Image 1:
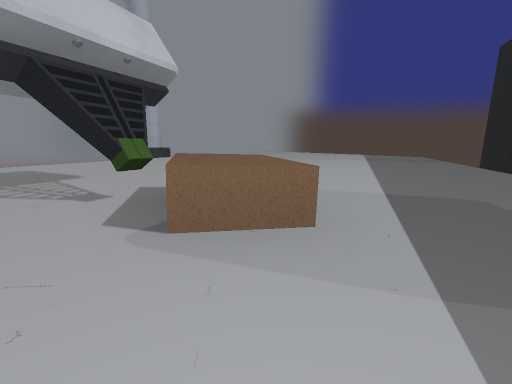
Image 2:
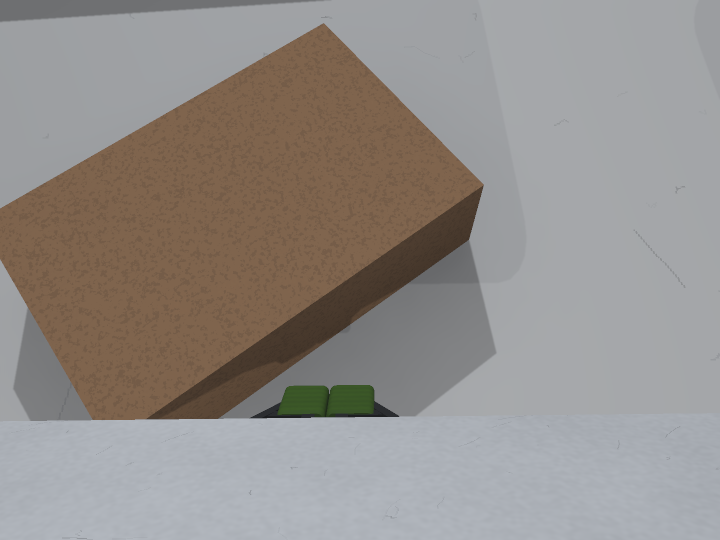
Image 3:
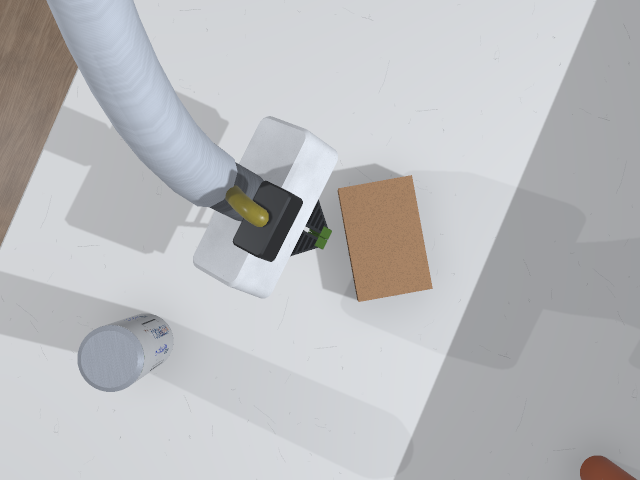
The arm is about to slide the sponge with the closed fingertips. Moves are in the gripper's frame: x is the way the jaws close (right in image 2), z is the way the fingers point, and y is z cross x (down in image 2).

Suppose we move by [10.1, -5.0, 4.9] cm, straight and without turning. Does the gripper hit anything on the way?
No

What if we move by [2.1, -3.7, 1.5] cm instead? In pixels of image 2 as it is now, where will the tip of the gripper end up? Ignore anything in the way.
[421, 242]

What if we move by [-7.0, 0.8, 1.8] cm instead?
[61, 419]

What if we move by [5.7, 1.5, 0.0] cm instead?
[580, 475]

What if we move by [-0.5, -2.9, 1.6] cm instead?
[310, 275]

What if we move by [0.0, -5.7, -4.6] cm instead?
[299, 165]
